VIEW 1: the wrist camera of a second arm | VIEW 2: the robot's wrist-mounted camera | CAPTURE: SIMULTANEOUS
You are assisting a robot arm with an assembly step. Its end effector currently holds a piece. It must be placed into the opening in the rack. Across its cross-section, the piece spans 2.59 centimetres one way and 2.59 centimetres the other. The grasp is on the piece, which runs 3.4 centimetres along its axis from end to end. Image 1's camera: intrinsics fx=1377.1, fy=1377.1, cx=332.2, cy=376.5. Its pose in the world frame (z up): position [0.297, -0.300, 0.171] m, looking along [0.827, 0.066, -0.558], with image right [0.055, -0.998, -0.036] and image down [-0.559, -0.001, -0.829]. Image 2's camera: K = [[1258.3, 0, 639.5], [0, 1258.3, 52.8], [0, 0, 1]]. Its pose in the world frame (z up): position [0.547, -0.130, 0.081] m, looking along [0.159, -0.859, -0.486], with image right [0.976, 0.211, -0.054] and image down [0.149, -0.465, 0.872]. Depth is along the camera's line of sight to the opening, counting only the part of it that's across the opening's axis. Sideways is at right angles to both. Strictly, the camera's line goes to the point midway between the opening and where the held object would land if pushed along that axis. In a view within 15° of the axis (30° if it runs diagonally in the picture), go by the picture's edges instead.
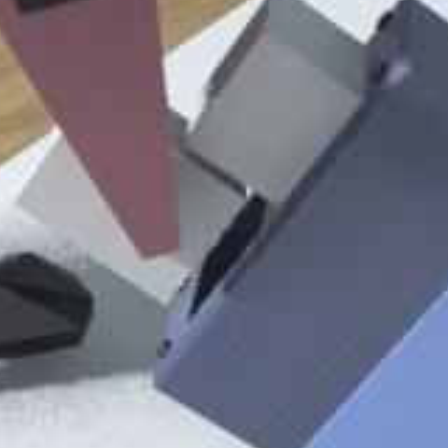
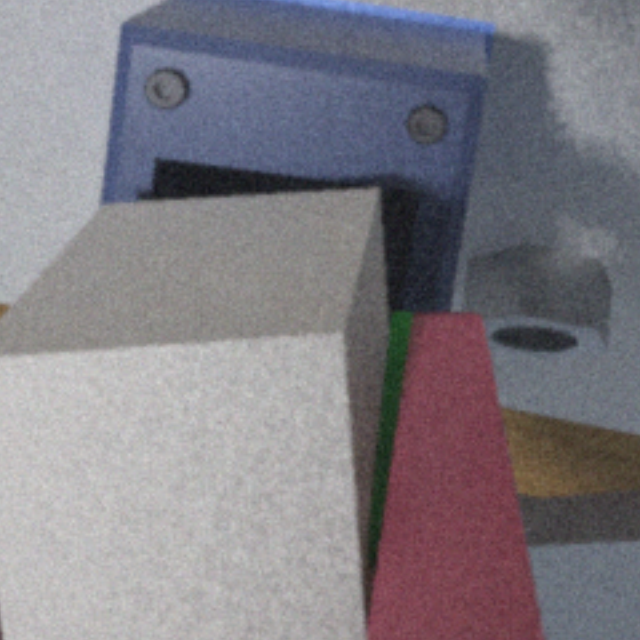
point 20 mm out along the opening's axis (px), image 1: (144, 190)
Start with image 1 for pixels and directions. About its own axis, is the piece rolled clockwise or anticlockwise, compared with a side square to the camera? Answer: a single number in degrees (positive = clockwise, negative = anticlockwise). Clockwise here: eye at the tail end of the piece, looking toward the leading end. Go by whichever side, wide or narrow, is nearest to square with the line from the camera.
16.0
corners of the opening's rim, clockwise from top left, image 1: (274, 167), (261, 229), (185, 326), (203, 259)
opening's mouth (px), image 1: (230, 245)
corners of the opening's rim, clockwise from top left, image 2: (155, 157), (420, 192), (383, 430), (125, 404)
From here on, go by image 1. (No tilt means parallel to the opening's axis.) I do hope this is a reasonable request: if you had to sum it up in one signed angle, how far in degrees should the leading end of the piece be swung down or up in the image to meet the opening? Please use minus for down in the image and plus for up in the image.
+1.9°
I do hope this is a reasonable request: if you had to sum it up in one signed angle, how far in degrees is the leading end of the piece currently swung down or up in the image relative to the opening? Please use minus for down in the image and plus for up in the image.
-1.9°
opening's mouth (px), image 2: (273, 298)
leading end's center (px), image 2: (255, 320)
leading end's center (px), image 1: (206, 230)
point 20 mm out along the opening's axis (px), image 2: (238, 378)
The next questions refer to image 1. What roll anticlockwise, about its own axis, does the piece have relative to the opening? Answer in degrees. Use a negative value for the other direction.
11.5
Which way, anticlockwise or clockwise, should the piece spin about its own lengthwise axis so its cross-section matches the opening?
clockwise
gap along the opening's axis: 5.7 mm
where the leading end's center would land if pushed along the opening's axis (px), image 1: (231, 246)
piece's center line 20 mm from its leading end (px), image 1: (121, 171)
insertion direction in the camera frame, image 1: [0.81, 0.51, 0.29]
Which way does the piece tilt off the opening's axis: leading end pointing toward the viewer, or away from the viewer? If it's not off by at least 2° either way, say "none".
none
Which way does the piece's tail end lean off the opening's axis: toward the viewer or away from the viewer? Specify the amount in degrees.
1.2° toward
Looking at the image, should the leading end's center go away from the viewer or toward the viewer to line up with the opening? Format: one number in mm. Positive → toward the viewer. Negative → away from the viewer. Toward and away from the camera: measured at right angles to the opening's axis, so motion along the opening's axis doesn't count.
-0.9
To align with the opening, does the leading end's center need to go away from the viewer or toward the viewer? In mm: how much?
0.9 mm away
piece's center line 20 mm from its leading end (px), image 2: (213, 418)
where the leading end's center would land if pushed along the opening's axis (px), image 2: (264, 299)
